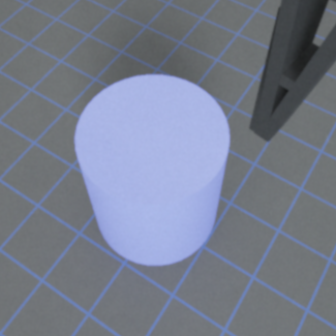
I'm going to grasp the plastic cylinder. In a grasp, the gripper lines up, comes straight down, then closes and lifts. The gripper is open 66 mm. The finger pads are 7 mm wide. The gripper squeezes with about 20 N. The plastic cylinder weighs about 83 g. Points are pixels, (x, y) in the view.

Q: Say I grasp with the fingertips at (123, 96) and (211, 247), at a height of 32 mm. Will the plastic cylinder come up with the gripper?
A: Yes
